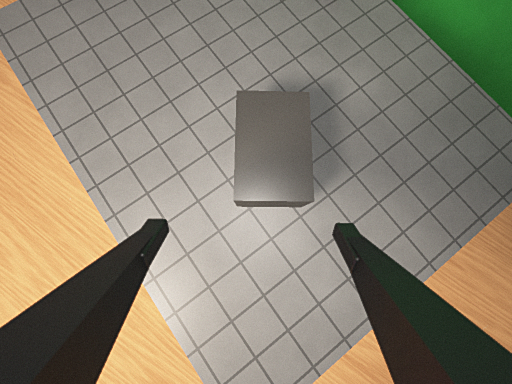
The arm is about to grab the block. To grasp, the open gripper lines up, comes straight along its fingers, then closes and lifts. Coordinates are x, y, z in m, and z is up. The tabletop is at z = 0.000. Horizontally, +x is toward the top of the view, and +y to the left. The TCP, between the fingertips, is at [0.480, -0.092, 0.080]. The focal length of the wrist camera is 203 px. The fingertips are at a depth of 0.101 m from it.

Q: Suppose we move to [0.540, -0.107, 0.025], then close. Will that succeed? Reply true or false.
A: true

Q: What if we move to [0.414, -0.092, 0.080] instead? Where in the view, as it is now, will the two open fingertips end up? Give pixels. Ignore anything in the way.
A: [156, 378] and [343, 380]

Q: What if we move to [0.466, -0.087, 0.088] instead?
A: [146, 258] and [331, 261]

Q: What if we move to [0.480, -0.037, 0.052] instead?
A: [97, 226] and [228, 229]

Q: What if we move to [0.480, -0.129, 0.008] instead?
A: [246, 227] and [343, 229]

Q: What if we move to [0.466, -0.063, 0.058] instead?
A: [132, 250] and [271, 253]

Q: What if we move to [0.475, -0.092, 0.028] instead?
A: [196, 234] and [306, 236]

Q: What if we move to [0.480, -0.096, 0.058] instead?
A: [189, 226] and [325, 229]

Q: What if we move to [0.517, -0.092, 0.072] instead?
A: [179, 159] and [322, 163]
